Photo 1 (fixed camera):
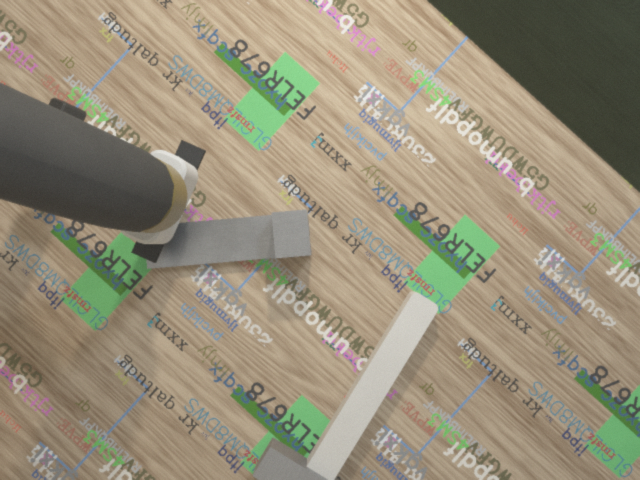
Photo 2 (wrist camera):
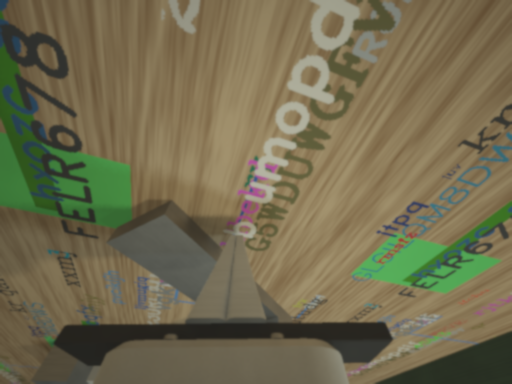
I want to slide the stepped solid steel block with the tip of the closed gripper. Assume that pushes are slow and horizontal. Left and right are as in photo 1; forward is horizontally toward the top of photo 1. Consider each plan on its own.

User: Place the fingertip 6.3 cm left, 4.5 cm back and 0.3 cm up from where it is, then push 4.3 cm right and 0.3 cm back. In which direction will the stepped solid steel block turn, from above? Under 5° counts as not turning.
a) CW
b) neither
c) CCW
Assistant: b

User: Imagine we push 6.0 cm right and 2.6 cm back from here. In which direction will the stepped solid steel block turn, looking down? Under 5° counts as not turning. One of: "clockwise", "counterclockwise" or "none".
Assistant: counterclockwise

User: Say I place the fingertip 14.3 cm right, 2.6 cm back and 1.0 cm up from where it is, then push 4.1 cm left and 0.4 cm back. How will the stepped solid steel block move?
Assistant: It slides along with almost no turn.

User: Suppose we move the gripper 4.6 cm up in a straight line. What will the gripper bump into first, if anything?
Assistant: Nothing

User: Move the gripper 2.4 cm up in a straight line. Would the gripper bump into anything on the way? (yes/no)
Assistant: no

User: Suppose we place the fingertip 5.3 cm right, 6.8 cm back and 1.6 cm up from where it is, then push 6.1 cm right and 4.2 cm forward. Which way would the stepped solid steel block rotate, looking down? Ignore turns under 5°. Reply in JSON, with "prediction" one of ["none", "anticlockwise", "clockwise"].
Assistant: {"prediction": "anticlockwise"}
